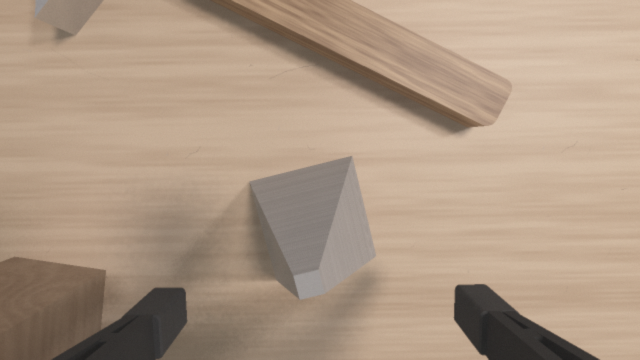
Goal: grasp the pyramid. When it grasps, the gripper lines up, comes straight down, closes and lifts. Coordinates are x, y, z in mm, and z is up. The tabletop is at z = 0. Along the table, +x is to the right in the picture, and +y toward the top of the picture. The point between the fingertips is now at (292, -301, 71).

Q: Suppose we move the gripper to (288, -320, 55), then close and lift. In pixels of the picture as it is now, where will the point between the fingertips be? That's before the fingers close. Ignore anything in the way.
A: (310, 335)

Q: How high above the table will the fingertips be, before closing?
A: 55 mm

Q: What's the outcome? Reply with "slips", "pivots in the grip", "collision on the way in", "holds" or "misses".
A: misses
